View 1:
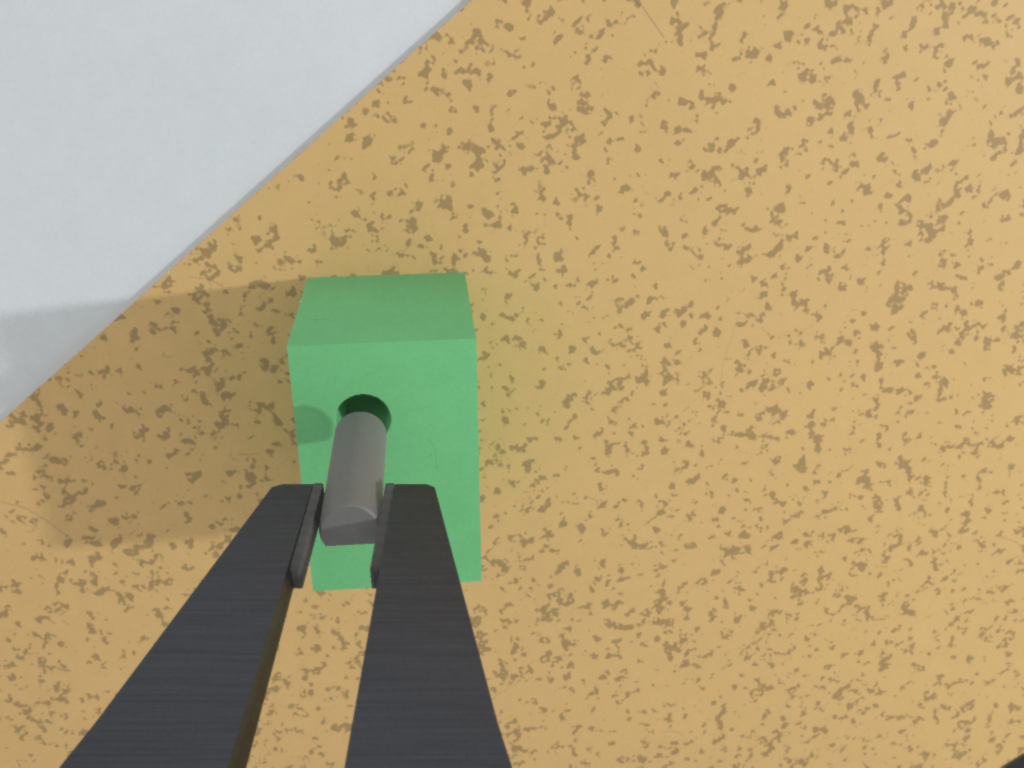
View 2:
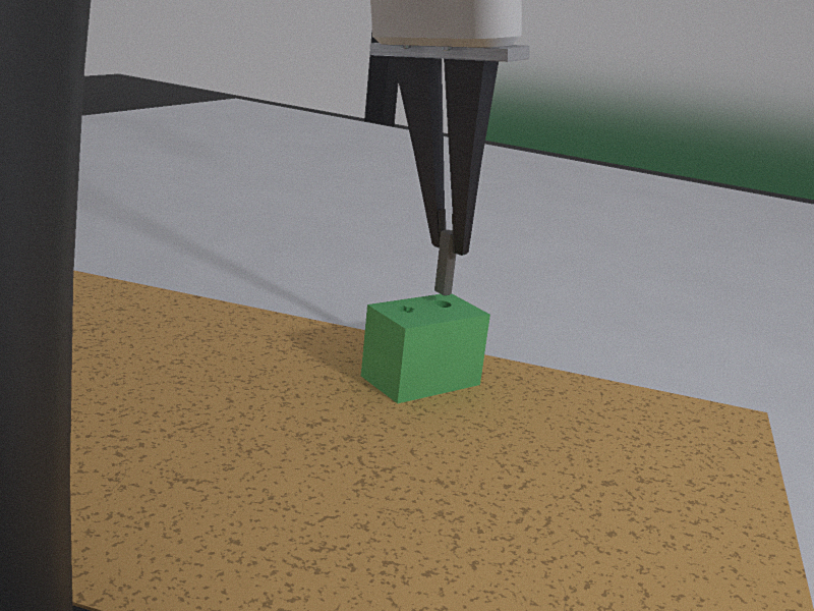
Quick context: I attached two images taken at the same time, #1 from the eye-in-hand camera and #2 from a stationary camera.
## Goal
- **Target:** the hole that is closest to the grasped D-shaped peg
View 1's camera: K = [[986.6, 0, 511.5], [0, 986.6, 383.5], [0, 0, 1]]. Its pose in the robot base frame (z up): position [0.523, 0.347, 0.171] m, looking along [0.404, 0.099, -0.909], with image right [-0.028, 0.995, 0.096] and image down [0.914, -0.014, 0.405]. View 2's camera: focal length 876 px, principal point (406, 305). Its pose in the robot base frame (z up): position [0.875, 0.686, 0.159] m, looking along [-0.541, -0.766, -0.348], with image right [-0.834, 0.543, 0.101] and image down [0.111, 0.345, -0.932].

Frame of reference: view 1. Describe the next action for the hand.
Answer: It's lined up and straight, so push it straight in.
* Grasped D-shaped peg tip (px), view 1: (360, 434)
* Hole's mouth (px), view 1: (363, 419)
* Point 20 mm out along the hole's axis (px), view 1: (358, 469)
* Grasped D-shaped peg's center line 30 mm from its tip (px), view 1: (351, 519)
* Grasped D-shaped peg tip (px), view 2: (442, 292)
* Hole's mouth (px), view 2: (441, 303)
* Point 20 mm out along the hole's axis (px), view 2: (445, 268)
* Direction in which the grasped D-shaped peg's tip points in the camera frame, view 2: [-0.10, 0.93, 0.34]
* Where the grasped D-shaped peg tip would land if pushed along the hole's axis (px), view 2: (441, 303)
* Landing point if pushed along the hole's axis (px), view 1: (362, 419)
